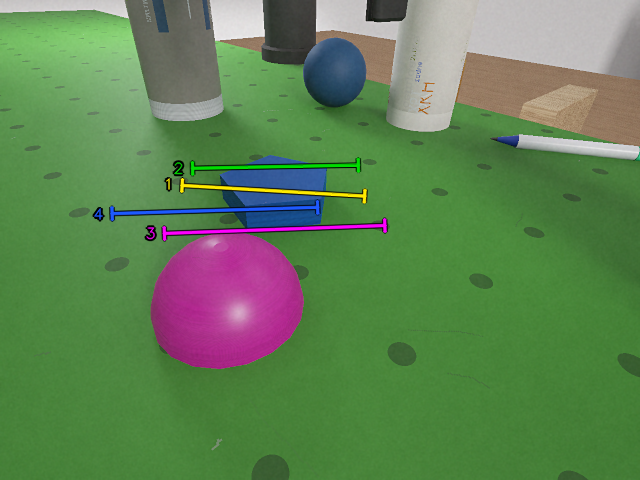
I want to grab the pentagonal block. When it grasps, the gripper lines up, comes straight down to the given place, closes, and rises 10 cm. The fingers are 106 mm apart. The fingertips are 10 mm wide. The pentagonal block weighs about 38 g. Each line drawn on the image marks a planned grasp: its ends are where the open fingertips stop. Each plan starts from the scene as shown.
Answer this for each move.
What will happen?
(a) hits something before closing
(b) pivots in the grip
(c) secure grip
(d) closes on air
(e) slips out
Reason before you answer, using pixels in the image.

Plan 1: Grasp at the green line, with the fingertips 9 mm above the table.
Open fingertips: (192, 168) and (358, 165)
Way in: clear.
The fingers overlap it by 6 mm from their tips.
They meet a corner or a slope.
That's too steep for friction to hold.
Answer: e

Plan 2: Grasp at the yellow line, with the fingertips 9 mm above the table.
Open fingertips: (182, 185) and (364, 196)
Way in: clear.
The fingers overlap it by 7 mm from their tips.
Width at the pads: 59 mm
Once gripped, the pads press on it head-on.
Weight: about 38 g
Center of mass: (277, 190), 3 mm horizontally from the middle of where it's gripped
The pads can hold that.
Answer: c
